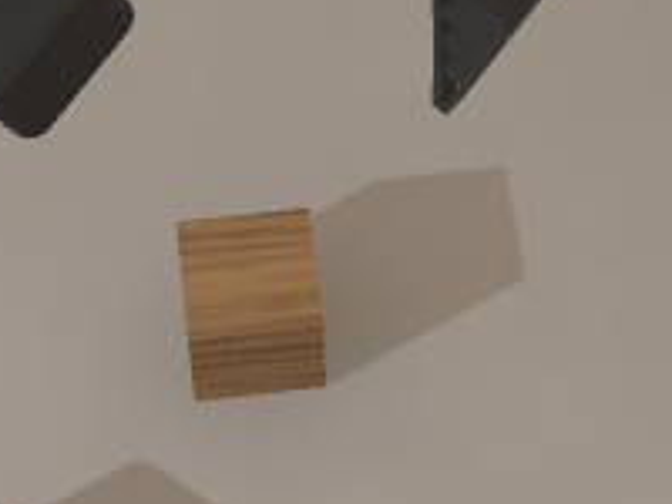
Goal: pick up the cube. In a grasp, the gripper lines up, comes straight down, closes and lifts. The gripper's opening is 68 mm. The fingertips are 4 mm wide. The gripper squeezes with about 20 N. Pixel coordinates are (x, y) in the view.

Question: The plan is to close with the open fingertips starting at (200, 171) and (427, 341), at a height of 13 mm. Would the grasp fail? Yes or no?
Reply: Yes
